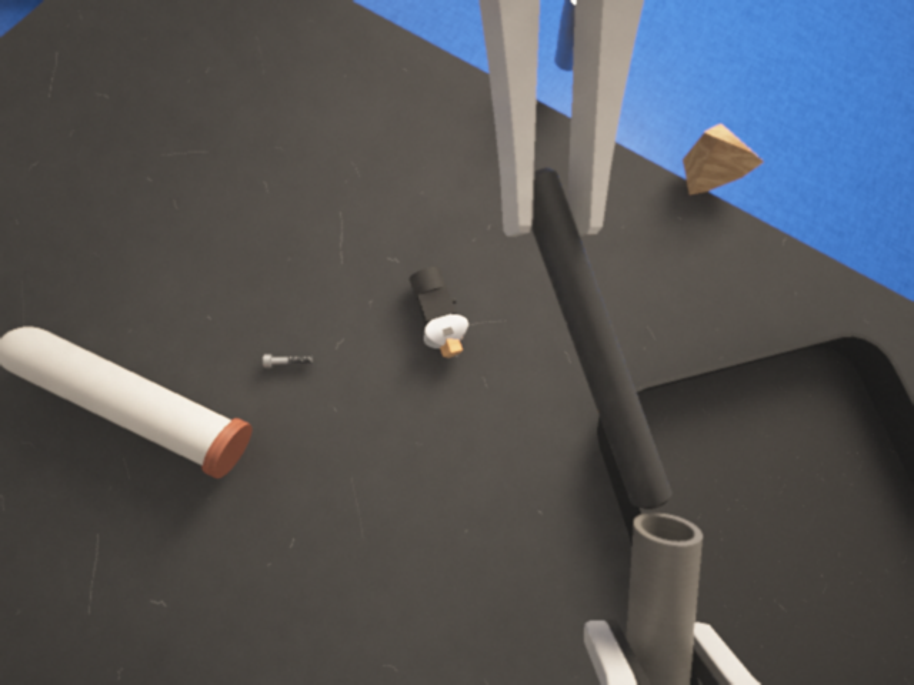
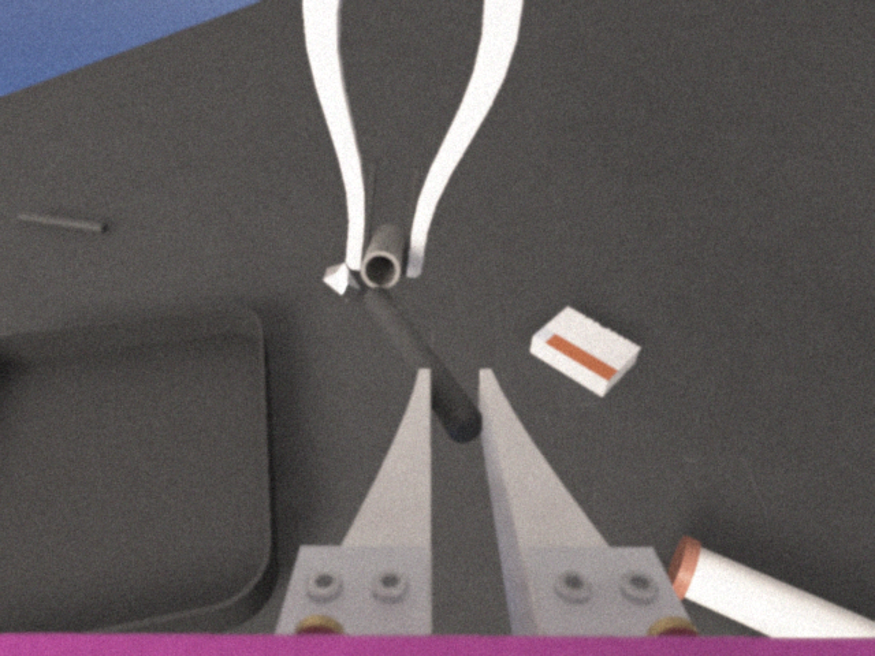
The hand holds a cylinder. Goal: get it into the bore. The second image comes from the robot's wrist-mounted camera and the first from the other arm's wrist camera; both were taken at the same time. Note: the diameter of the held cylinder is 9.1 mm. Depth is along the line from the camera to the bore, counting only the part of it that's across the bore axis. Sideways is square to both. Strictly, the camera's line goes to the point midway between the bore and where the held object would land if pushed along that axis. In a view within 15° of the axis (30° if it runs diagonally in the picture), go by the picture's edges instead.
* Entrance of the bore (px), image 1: [667, 528]
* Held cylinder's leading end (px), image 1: [652, 501]
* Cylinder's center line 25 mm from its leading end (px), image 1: [615, 397]
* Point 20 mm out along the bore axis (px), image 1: [674, 434]
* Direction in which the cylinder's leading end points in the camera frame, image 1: [0.35, 0.94, 0.05]
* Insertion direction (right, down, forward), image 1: [-0.01, 0.99, 0.14]
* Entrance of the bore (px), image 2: [380, 270]
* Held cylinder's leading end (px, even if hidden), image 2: [375, 297]
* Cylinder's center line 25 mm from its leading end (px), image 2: [399, 330]
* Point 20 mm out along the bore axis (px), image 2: [375, 287]
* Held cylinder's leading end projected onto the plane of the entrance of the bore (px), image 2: [376, 296]
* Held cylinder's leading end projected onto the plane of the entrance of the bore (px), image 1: [652, 507]
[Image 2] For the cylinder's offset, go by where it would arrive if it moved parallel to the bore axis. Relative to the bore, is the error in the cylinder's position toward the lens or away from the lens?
Away from the lens
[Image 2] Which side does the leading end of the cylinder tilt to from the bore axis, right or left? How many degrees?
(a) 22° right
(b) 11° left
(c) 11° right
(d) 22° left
d
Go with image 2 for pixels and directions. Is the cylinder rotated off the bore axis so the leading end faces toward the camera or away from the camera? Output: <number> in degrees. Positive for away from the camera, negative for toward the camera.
-1
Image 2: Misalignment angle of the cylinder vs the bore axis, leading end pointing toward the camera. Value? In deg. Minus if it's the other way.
1
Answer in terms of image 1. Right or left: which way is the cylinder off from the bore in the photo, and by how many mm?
Left, 3.2 mm
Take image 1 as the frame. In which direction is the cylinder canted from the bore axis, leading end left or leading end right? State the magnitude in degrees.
Right, 21°
